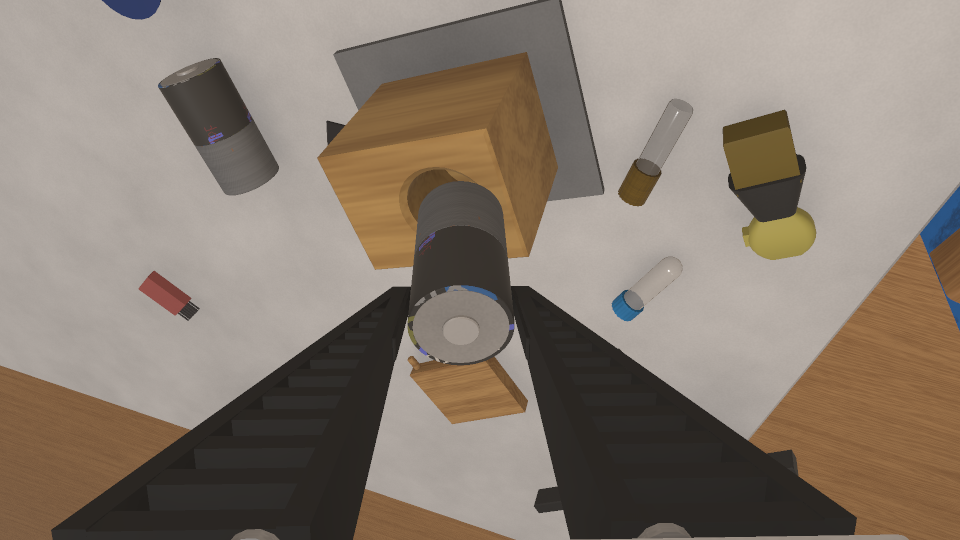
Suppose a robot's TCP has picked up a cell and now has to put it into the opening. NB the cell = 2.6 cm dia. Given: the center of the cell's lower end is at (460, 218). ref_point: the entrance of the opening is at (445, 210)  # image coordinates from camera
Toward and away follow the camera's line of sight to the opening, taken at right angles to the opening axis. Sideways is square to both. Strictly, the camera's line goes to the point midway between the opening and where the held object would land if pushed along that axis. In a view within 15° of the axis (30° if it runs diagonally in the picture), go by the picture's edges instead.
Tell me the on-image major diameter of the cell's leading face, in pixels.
85

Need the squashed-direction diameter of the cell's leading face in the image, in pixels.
72

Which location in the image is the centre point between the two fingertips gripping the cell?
(461, 294)

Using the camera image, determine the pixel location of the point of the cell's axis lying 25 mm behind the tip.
(460, 266)

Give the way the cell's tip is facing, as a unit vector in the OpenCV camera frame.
[-0.03, -0.60, 0.80]

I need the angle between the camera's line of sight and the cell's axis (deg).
32

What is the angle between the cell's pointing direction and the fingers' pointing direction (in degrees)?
24

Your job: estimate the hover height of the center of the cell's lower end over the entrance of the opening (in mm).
5.1

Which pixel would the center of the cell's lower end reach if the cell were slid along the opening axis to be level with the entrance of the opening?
(465, 208)

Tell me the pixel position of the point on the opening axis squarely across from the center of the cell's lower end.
(440, 219)

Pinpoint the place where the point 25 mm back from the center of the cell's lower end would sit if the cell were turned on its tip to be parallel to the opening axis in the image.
(435, 270)

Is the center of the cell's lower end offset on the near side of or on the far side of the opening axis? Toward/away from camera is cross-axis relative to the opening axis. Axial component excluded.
near side

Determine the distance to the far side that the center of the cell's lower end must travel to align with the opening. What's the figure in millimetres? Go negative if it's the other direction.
4.1

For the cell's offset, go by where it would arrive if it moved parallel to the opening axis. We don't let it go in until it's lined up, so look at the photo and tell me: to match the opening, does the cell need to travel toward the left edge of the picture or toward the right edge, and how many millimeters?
Toward the left edge, 5.3 mm

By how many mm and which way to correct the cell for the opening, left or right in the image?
5.3 mm left

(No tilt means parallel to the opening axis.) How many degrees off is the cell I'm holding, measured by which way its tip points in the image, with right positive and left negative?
-13°

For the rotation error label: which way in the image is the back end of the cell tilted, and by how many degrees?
Right, 13°

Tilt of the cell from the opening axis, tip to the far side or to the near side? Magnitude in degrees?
11° to the far side

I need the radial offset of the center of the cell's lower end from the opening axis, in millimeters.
6.7
